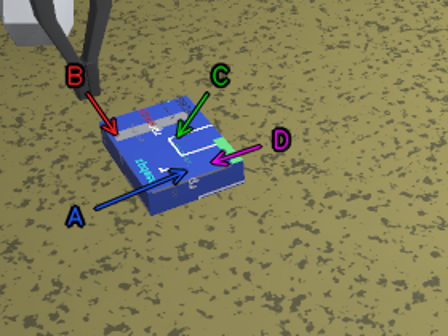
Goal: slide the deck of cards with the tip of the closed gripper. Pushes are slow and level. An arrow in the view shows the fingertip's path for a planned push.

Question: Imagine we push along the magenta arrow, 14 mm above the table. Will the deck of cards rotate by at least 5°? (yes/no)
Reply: yes

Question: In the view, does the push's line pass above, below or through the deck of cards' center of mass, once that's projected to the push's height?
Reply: Below it

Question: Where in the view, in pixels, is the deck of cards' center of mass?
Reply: [170, 151]

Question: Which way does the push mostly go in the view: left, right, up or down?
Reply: left
